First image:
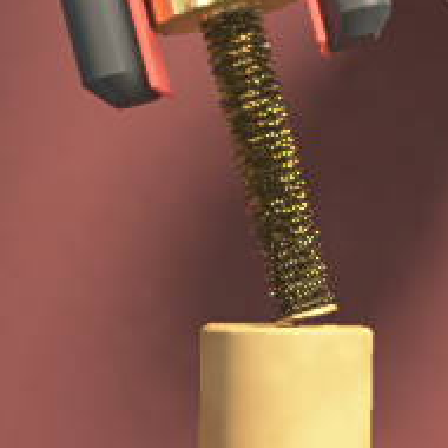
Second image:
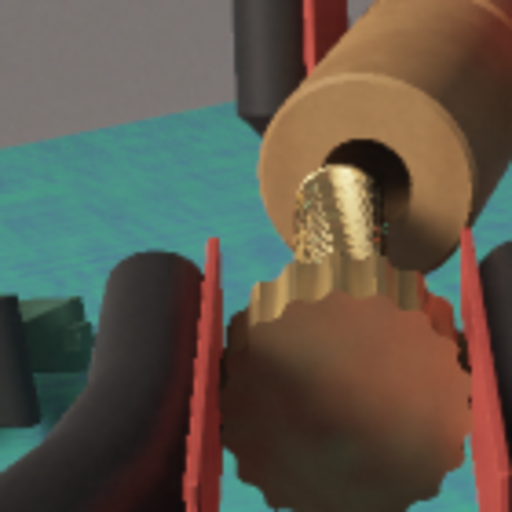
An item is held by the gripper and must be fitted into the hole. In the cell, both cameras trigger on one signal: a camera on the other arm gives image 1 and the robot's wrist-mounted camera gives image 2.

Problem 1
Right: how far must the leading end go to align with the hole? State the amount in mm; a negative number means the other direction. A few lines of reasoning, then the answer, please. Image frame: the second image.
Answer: Leading end at (339, 204), hole at (365, 183)
Gap along the axis ≈ 0.8 mm
Pushed straight in, it lands at (342, 200)
Its miss has a component of 23.6 px left
Scale that way ≈ 14.63 px/mm
Offset = 23.6 / 14.63 = 1.6 mm
Final answer: 1.6

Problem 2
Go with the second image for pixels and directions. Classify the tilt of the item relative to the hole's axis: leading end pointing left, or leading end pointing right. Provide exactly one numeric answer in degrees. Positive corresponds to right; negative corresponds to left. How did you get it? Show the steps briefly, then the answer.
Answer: Leading end at (339, 204)
30 mm back along its center line: (345, 385)
If it were straight, that would be at (205, 385)
The difference has a component of 135.9 px right
At about 17.18 px/mm, that's 135.9 / 17.18 = 7.9 mm
Its rear end leans asin(7.9 / 30) = 15° that way, so its leading end points left
Final answer: -15

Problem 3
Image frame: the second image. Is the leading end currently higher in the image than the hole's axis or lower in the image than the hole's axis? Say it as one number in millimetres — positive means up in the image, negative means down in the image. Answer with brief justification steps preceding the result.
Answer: Leading end at (339, 204), hole at (365, 183)
Gap along the axis ≈ 0.8 mm
Pushed straight in, it lands at (342, 200)
Its miss has a component of 19.2 px down in the image
Scale that way ≈ 14.11 px/mm
Offset = 19.2 / 14.11 = 1.4 mm
Final answer: -1.4
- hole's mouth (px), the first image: (286, 326)
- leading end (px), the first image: (306, 317)
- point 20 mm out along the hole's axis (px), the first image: (290, 97)
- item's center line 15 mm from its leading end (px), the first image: (264, 152)
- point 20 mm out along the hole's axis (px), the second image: (284, 294)
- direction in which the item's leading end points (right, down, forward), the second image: [-0.01, -0.34, 0.94]
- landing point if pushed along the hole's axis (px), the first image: (306, 326)

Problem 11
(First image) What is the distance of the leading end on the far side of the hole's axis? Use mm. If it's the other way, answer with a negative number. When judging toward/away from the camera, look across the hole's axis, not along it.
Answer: 1.2

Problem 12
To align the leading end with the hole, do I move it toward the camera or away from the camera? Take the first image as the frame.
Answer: toward

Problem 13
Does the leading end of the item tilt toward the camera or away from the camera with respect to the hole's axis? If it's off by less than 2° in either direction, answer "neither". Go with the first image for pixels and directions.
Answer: neither
